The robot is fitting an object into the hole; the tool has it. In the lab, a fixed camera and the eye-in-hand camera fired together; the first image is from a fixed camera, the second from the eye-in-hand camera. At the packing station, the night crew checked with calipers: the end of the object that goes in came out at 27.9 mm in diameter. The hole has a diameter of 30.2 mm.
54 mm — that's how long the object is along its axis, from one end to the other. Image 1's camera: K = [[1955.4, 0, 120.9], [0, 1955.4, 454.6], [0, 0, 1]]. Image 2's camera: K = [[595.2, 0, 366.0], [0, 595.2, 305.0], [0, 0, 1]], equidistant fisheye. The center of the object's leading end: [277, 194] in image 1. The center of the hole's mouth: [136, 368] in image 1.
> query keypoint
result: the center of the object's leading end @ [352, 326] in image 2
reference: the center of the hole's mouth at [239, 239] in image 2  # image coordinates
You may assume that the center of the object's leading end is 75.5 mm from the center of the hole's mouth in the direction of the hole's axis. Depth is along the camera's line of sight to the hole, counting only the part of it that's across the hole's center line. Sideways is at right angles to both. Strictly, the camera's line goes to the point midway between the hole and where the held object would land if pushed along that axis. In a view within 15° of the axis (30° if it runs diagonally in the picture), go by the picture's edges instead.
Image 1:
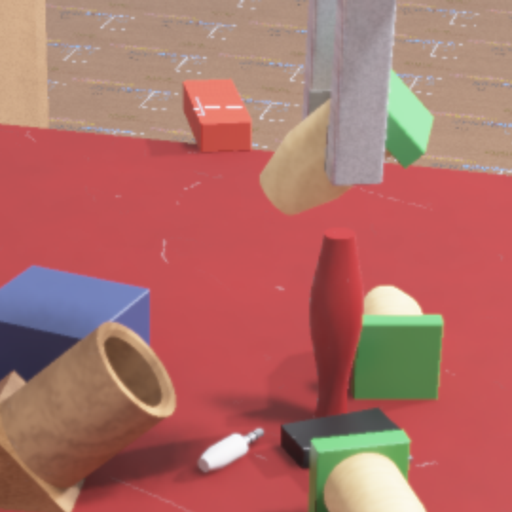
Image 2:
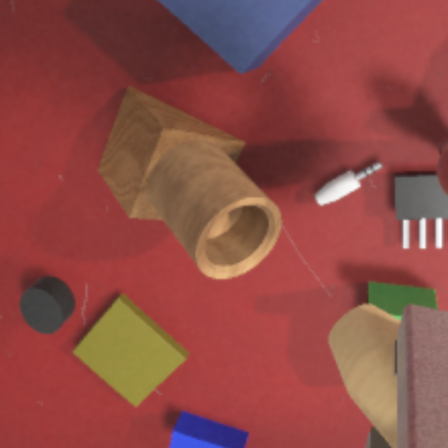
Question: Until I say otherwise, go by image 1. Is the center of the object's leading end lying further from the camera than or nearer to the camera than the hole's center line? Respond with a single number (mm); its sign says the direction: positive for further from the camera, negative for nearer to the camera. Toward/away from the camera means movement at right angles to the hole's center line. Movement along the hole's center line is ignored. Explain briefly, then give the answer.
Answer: Image 1: tip at [277, 194], hole at [136, 368]
Image 2: tip at [352, 326], hole at [239, 239]
Let g be the gap along the axis, d the offset away from image 1's camera, and s the offset downward in image 1
s ≈ -18.5 mm
In image 1 it looks 75.0 mm out along the axis: 0.91 g + 0.42 d + 0.01 s = 75.0
In image 2 it looks 8.3 mm across the axis (right is positive): 0.93 d + 0.36 s = 8.3
Solving: g = 75.2 mm, d = 16.1 mm
Answer: 16.1
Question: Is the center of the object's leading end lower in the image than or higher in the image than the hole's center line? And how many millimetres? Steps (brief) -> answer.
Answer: Tip at [277, 194], hole at [136, 368]
Gap along the axis ≈ 75.5 mm
Pushed straight in, it lands at [120, 316]
Its miss has a component of 51.4 px toward the top of the picture
Scale that way ≈ 2.78 px/mm
Offset = 51.4 / 2.78 = 18.5 mm
Answer: higher, 18.5 mm
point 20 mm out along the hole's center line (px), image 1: [178, 337]
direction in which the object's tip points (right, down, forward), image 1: [-0.70, 0.53, 0.49]
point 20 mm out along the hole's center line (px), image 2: [265, 268]
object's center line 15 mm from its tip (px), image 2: [382, 360]
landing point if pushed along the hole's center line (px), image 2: [230, 195]
